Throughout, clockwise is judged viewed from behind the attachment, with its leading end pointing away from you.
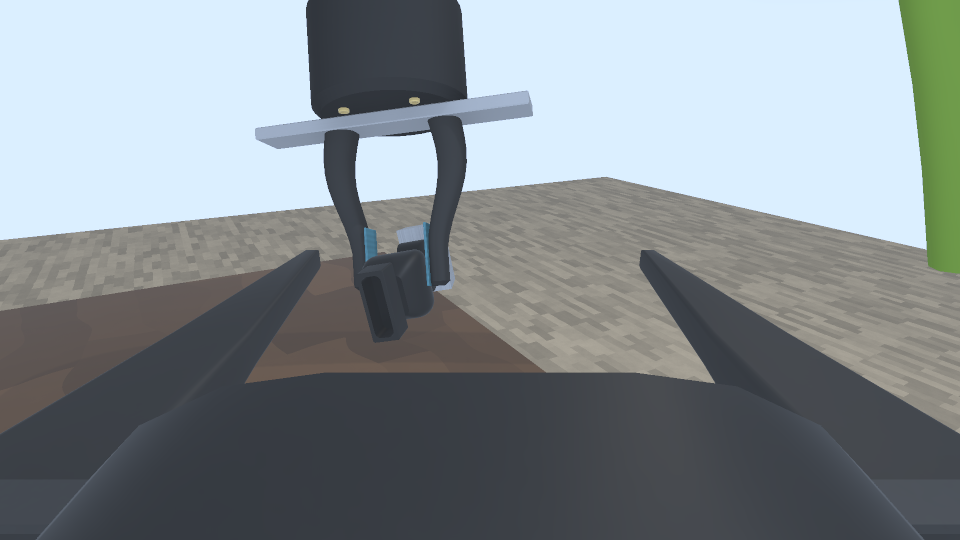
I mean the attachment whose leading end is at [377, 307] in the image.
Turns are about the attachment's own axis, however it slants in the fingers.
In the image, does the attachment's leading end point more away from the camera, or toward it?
toward

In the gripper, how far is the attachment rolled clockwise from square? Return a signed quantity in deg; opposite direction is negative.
+4

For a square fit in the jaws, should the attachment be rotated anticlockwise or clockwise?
anticlockwise
